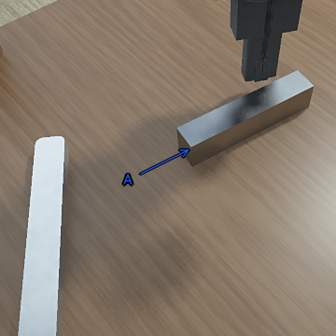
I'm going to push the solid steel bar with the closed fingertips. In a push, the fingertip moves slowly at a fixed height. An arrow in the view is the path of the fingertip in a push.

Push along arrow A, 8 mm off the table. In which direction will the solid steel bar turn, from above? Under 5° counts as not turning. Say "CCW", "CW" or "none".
none
